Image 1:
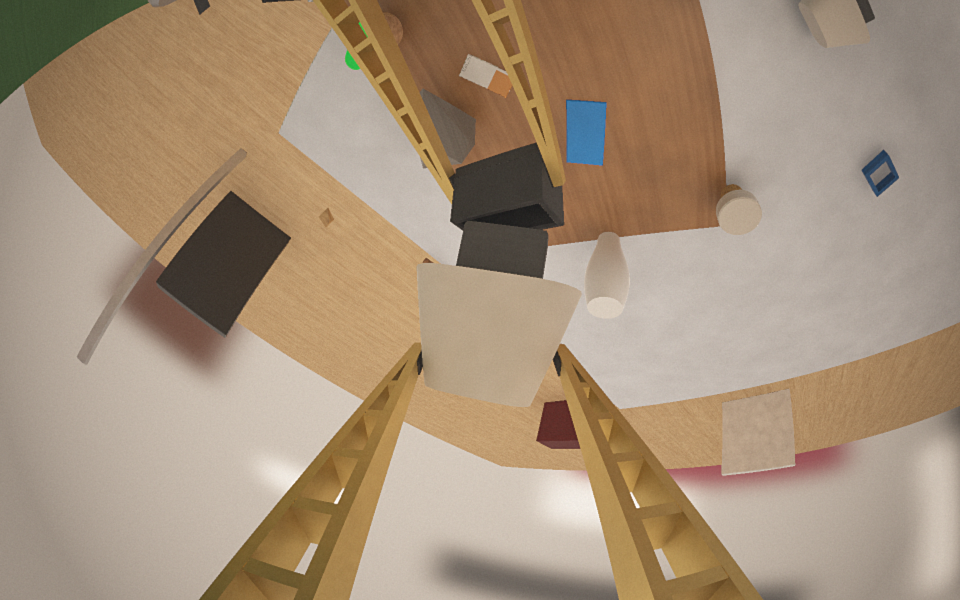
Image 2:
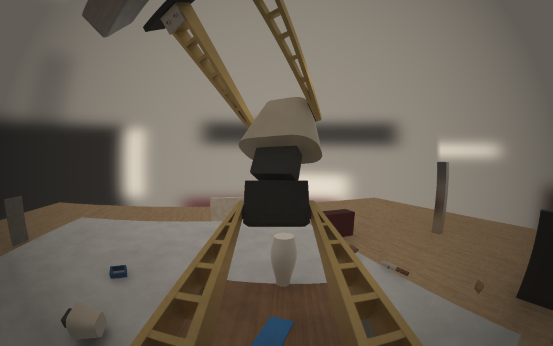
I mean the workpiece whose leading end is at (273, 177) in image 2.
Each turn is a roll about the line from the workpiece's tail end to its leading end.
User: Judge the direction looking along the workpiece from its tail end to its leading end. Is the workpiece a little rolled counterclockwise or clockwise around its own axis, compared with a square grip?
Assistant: counterclockwise
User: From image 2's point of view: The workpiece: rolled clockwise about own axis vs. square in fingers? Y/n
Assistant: yes
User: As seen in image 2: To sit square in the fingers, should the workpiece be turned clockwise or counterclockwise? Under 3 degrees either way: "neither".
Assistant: counterclockwise
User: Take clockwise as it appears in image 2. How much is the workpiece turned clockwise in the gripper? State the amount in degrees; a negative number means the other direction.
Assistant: +9
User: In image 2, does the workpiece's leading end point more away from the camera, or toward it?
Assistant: toward
